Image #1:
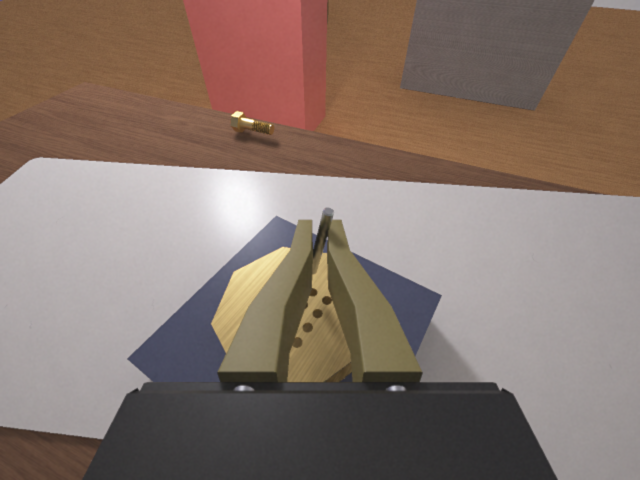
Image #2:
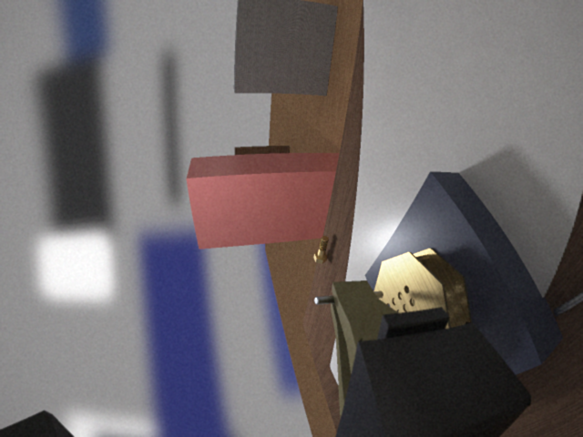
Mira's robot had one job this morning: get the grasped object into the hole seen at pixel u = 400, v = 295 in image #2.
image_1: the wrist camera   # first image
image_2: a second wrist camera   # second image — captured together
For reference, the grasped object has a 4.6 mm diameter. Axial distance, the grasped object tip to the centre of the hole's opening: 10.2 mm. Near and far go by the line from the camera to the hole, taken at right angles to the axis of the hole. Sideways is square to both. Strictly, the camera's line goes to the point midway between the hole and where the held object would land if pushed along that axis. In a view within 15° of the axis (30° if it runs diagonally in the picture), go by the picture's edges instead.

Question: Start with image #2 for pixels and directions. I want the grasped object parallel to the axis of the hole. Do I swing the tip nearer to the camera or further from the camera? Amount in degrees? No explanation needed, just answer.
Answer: Nearer, 8 degrees
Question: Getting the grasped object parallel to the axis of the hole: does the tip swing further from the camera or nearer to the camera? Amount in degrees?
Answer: Nearer, 8 degrees
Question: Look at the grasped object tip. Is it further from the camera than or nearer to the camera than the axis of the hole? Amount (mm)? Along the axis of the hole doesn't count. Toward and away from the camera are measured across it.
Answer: Further, 5 mm
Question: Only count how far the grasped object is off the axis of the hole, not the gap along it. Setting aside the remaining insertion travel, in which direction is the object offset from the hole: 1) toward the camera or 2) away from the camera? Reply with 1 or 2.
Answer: 2
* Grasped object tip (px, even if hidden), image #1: (312, 271)
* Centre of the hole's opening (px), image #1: (312, 292)
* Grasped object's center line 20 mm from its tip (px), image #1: (318, 248)
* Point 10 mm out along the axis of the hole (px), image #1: (312, 281)
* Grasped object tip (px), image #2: (381, 294)
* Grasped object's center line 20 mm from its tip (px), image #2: (355, 297)
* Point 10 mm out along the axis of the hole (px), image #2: (387, 299)
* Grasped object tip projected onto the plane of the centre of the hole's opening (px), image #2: (394, 291)
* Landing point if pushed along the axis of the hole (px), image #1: (312, 282)
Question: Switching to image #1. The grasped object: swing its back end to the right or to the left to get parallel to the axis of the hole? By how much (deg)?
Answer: Left, 9 degrees
